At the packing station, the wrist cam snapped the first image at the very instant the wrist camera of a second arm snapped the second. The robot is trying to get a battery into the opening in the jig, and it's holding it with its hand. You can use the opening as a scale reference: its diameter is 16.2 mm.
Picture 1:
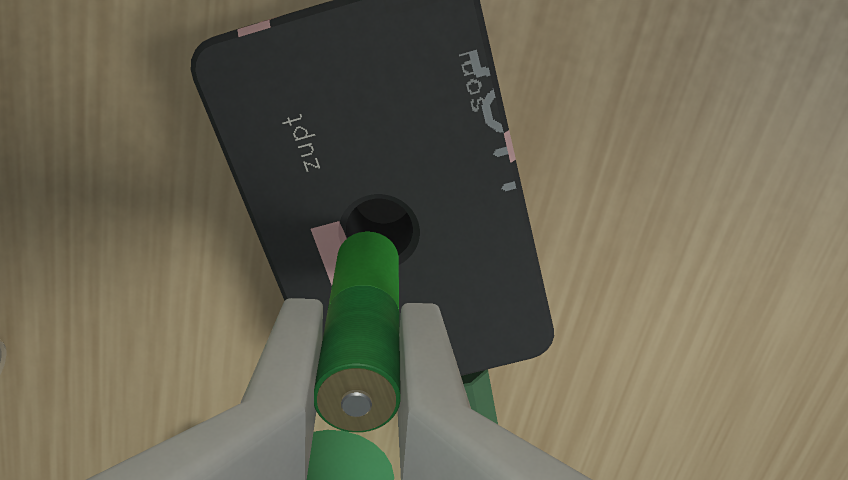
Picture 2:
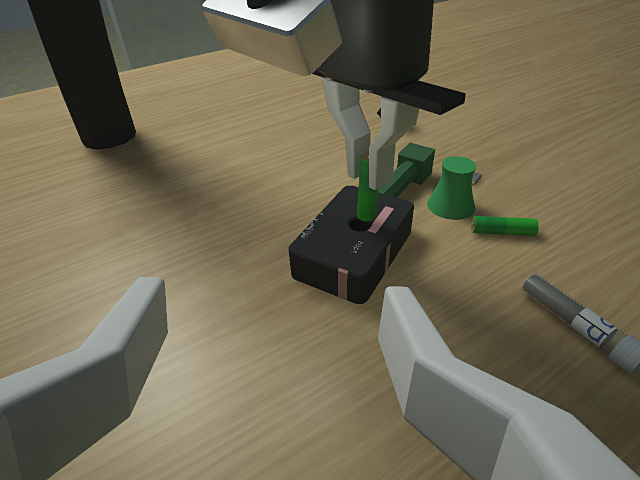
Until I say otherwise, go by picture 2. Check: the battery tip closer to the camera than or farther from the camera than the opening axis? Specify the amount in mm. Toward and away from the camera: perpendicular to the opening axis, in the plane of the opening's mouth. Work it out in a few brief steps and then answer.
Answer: Picture 2: tip at (366, 216), opening at (360, 223)
Picture 1: tip at (368, 258), opening at (379, 232)
Let g be the gap along the axis, d the offset away from picture 2's camera, and s the offset to the right in picture 2
s ≈ 4.6 mm
In picture 2 it looks 5.5 mm out along the axis: 0.79 g + 0.62 d - 0.01 s = 5.5
In picture 1 it looks -2.0 mm across the axis (right is positive): 0.73 d - 0.68 s = -2.0
Solving: g = 5.8 mm, d = 1.5 mm
=> Farther, 1.5 mm
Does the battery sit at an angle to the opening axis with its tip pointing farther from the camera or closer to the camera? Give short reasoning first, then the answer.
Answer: If it were straight, the battery would be seen about 53° from end-on
It's seen about 56° from end-on
Its back end leans 56 - 53 = 3° farther from the camera, so its tip points closer to the camera
=> Closer
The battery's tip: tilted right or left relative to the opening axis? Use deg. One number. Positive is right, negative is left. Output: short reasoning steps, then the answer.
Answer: Tip at (366, 216)
30 mm back along its center line: (368, 182)
If it were straight, that would be at (367, 183)
The difference has a component of 0.8 px right
At about 1.4 px/mm, that's 0.8 / 1.4 = 0.6 mm
Its back end leans asin(0.6 / 30) = 1° that way, so its tip points left
=> -1
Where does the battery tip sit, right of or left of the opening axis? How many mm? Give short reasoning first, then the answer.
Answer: Tip at (366, 216), opening at (360, 223)
Gap along the axis ≈ 5.7 mm
Pushed straight in, it lands at (366, 222)
Its miss has a component of 6.0 px right
Scale that way ≈ 1.3 px/mm
Offset = 6.0 / 1.3 = 4.6 mm
=> Right, 4.6 mm
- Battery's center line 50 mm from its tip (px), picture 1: (356, 400)
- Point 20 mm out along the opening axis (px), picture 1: (375, 268)
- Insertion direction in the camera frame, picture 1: [-0.02, -0.39, 0.92]
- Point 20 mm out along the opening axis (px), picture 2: (360, 202)
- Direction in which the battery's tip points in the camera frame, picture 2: [0.01, 0.79, 0.61]
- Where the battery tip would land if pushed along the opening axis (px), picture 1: (369, 248)
